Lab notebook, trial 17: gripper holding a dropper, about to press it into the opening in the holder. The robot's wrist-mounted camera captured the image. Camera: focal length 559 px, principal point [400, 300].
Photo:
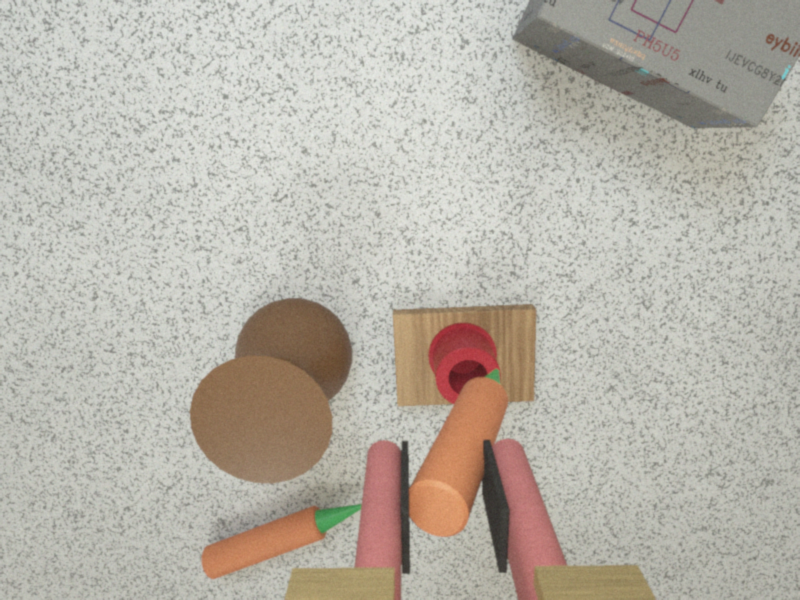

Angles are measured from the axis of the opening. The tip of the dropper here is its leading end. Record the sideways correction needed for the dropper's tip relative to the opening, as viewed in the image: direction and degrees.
Left, 19°
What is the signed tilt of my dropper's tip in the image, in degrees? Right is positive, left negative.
19°
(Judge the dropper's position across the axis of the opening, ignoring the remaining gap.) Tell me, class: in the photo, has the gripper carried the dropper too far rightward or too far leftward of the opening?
It has carried it too far rightward.
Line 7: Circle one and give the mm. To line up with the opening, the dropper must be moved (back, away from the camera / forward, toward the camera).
Back, away from the camera, 4 mm
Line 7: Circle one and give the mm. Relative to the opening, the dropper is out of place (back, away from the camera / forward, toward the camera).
Forward, toward the camera, 4 mm
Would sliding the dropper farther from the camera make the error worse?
No
